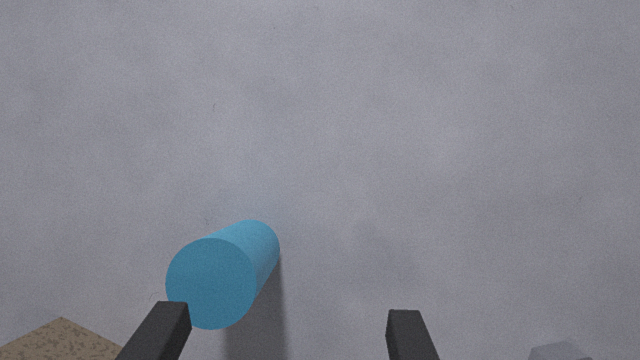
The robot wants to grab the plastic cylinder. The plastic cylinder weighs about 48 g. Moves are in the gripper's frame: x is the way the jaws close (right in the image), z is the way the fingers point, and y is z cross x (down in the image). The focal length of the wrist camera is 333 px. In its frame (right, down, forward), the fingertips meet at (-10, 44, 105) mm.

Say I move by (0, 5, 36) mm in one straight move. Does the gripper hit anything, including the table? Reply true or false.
true

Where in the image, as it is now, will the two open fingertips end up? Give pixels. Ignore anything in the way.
(223, 258) and (371, 263)

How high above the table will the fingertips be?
43 mm
